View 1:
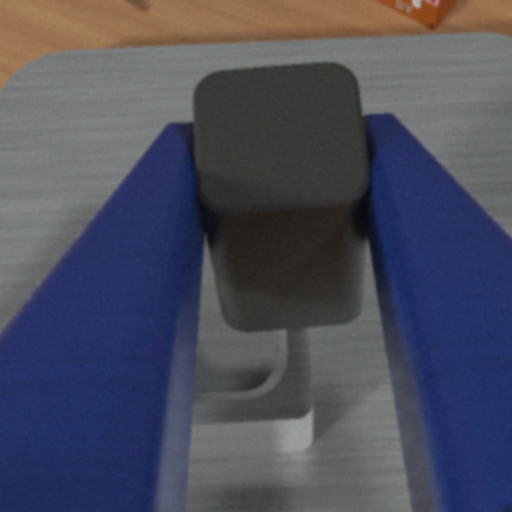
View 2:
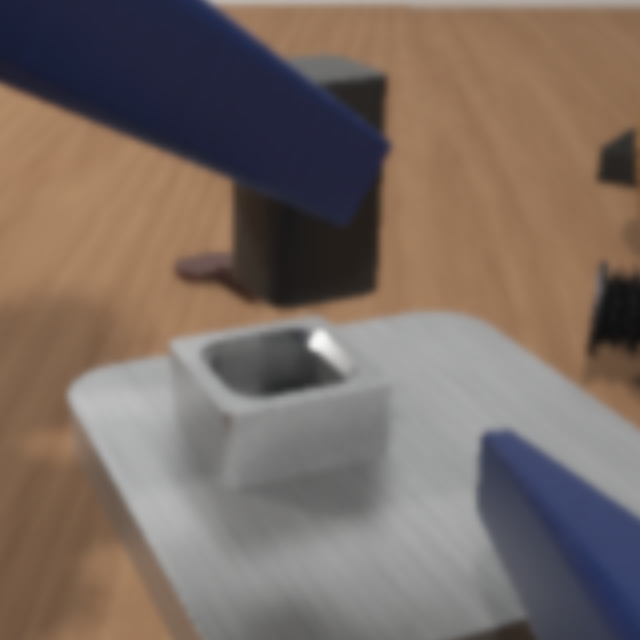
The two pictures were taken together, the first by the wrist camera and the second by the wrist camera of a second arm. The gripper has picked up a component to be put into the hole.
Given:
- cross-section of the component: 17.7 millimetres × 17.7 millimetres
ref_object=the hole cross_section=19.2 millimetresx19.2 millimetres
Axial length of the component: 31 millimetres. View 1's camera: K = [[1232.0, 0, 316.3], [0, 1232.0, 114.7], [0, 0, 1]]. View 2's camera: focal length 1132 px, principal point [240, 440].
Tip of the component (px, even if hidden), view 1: [290, 264]
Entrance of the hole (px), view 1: [202, 321]
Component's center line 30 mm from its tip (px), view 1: [279, 135]
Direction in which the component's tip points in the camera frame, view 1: [0.02, 0.55, 0.84]
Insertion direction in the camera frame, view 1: [0.00, 0.55, 0.84]
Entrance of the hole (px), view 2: [277, 361]
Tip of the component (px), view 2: [304, 283]
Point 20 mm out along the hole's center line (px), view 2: [278, 245]
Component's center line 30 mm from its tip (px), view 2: [306, 74]
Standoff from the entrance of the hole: 18.4 mm
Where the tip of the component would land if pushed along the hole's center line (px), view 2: [301, 394]
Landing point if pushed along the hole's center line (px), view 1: [292, 324]

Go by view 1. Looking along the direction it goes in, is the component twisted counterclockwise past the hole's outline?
Yes.

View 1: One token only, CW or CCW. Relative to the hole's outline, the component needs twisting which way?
CW

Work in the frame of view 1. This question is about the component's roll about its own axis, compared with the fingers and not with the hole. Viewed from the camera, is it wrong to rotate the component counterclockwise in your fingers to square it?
Yes

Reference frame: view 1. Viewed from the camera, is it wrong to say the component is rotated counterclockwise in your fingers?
No

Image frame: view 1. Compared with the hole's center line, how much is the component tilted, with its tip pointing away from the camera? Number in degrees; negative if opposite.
0

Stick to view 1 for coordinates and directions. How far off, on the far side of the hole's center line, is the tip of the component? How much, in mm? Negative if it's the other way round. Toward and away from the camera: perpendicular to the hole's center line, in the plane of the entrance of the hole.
-2.2

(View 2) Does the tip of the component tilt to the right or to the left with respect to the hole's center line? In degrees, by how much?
0 degrees
